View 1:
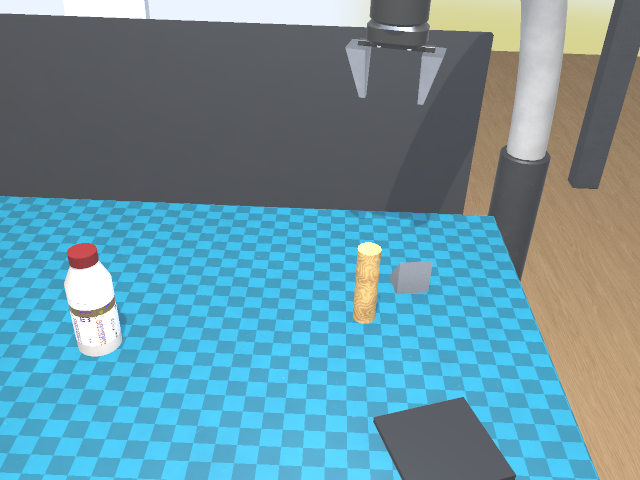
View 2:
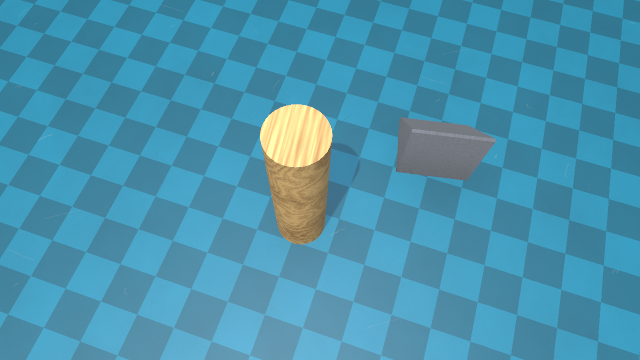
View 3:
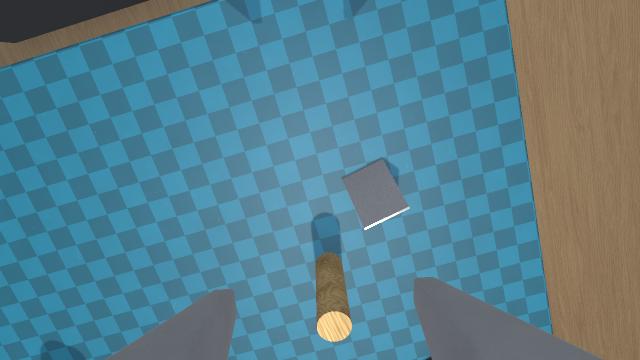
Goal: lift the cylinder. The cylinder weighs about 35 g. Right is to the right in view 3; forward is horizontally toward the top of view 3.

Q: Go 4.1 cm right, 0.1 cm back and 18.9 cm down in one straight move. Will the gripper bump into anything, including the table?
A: No.
